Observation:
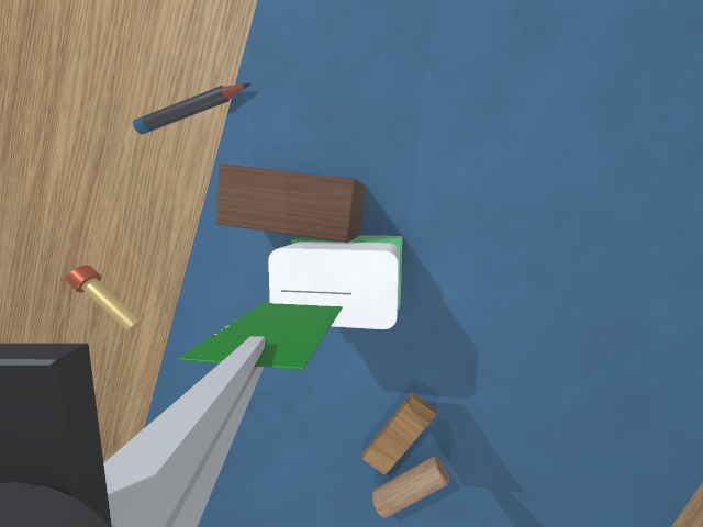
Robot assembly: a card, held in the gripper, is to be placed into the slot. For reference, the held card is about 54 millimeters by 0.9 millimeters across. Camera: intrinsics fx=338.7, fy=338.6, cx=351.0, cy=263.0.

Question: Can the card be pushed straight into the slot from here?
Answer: Yes. It's lined up and straight, so push it straight in.
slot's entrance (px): (315,292)
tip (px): (301,305)
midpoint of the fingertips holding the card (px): (258,348)
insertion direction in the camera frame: [0.16, -0.16, 0.97]
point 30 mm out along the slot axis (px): (303,303)
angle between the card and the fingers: 8.6 degrees
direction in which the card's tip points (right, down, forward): [0.16, -0.16, 0.98]
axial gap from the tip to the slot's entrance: 34 mm
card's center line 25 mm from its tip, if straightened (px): (288,317)
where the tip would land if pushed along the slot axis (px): (315,292)
